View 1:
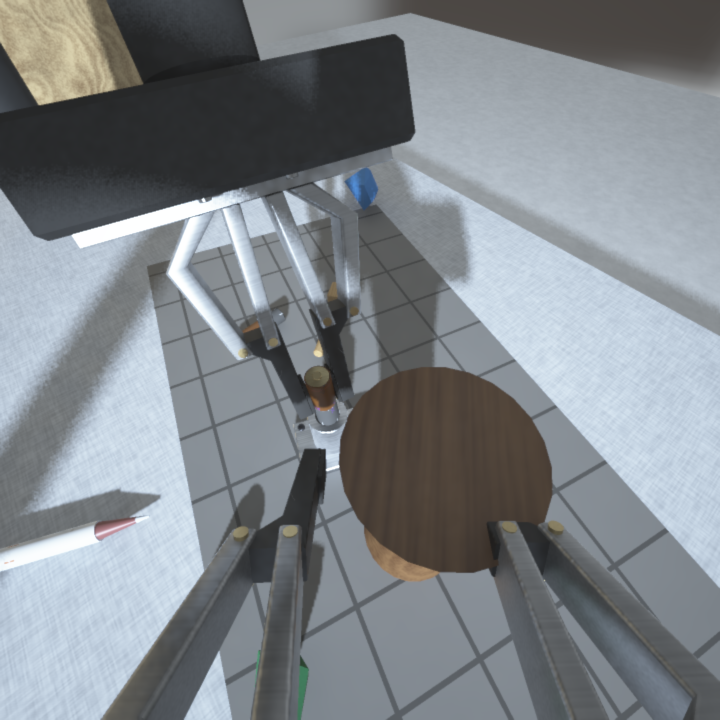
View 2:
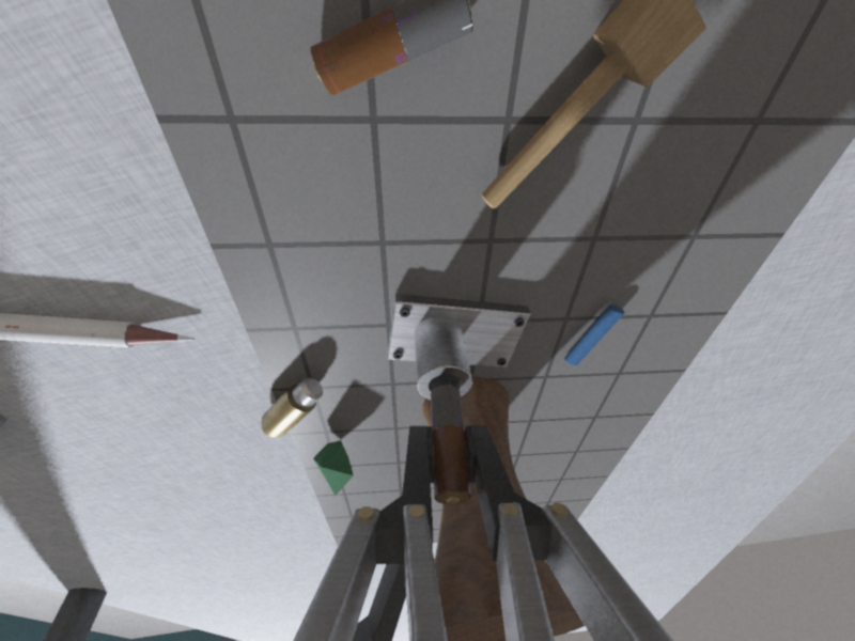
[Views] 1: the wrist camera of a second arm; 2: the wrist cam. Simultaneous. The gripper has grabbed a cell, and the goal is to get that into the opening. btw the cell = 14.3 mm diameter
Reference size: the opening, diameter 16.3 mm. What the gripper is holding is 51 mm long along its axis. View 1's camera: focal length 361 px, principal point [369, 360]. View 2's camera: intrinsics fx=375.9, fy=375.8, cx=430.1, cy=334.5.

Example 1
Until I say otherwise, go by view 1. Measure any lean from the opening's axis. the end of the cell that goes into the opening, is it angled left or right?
right

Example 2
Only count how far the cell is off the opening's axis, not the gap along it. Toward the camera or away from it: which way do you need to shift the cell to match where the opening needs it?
Away

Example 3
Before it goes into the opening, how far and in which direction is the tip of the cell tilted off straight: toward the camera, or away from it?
2.5° away from the camera
